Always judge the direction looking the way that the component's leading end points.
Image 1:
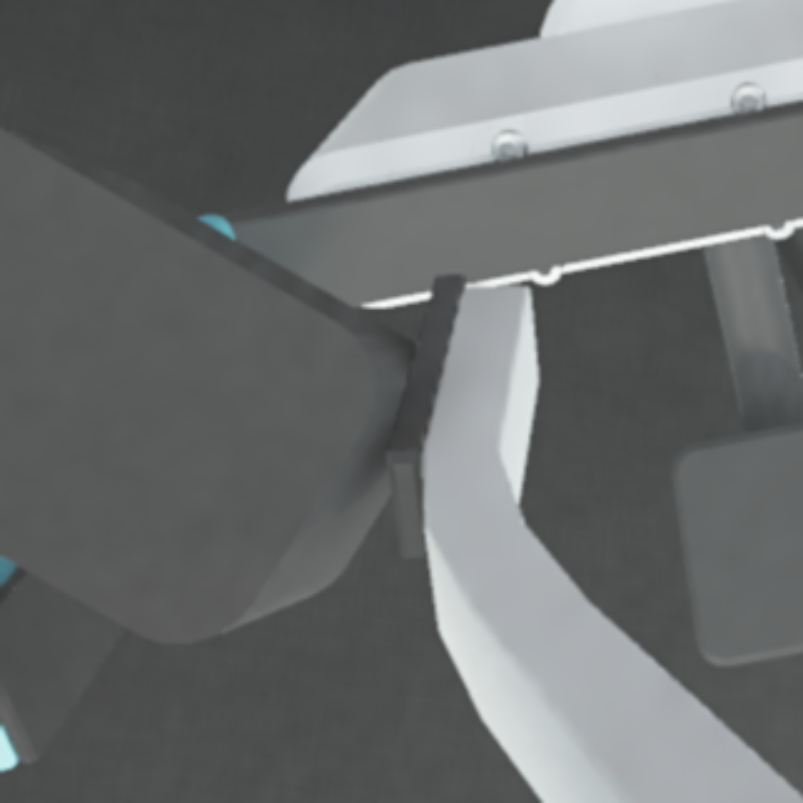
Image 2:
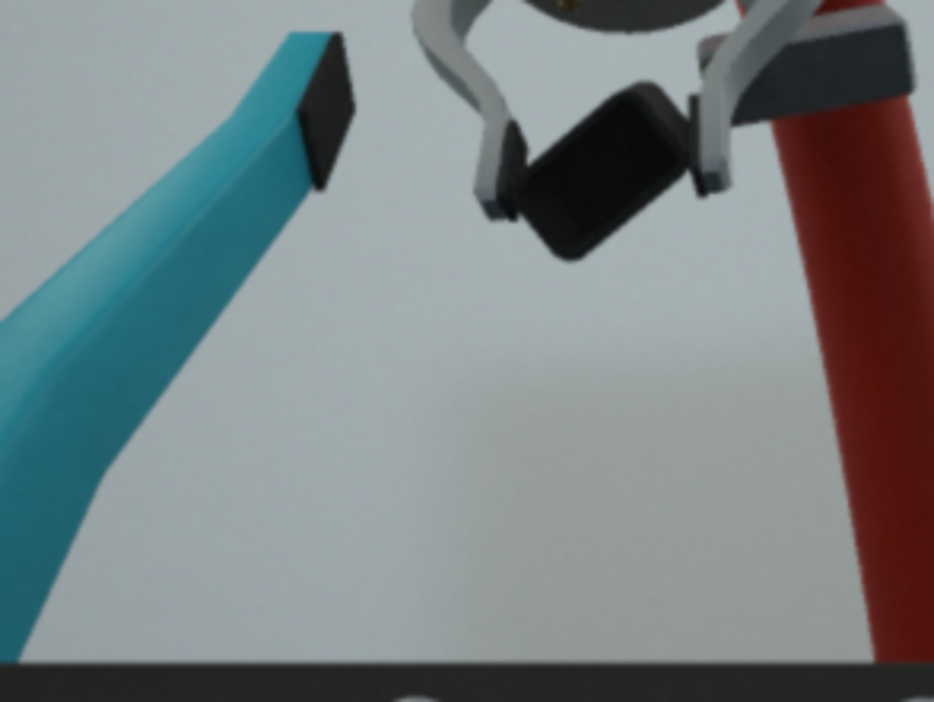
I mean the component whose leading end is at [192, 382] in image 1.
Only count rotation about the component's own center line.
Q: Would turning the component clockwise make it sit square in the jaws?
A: No
